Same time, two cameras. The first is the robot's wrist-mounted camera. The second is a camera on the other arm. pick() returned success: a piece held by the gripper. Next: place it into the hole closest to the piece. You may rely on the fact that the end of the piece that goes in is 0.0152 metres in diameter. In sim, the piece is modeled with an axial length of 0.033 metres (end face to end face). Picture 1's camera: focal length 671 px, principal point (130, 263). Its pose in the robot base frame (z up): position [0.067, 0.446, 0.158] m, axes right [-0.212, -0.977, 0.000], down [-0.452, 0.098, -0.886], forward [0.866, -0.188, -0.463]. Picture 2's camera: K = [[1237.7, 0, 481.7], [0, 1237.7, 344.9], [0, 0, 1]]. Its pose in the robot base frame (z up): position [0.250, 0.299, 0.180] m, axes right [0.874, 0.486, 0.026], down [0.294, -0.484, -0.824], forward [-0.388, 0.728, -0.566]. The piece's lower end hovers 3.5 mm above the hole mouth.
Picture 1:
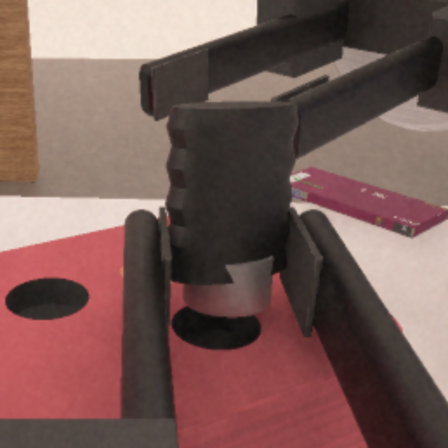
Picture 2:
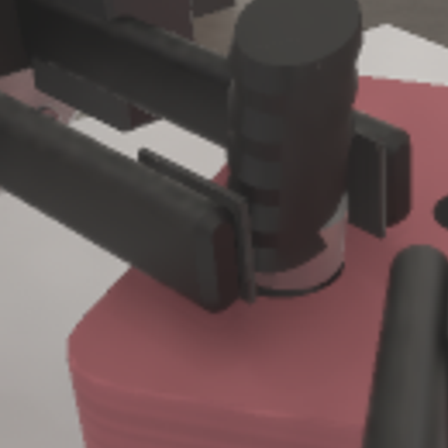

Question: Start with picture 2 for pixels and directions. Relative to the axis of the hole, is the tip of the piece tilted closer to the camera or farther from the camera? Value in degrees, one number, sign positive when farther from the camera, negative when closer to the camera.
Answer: 8
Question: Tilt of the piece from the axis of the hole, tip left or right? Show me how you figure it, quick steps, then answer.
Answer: Tip at (284, 254)
30 mm back along its center line: (297, 47)
If it were straight, that would be at (267, 31)
The difference has a component of 28.3 px right
At about 8.76 px/mm, that's 28.3 / 8.76 = 3.2 mm
Its back end leans asin(3.2 / 30) = 6° that way, so its tip points left
Final answer: Left
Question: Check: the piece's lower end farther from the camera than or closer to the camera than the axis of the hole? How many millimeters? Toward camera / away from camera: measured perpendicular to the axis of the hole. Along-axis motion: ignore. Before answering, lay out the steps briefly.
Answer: Picture 2: tip at (284, 254), hole at (285, 266)
Picture 1: tip at (226, 301), hole at (216, 324)
Let g be the gap along the axis, d the offset away from picture 2's camera, and s the offset to the right in picture 2
s ≈ 0.0 mm
In picture 2 it looks 1.6 mm out along the axis: 0.86 g + 0.51 d = 1.6
In picture 1 it looks 4.2 mm out along the axis: 0.84 g - 0.46 d + 0.27 s = 4.2
Solving: g = 3.5 mm, d = -2.8 mm
Final answer: 2.8 mm closer
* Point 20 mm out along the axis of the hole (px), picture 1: (223, 218)
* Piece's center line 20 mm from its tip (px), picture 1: (231, 187)
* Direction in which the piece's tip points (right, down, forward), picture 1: [0.00, 0.95, 0.30]
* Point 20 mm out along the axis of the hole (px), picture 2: (275, 128)
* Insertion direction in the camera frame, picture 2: [-0.03, 0.82, 0.57]
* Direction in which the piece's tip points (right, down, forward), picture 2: [-0.15, 0.75, 0.65]
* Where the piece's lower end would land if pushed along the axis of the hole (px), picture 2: (286, 277)
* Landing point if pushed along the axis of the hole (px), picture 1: (224, 318)
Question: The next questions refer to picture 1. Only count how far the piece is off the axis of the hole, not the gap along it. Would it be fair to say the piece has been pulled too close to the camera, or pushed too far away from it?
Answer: pushed
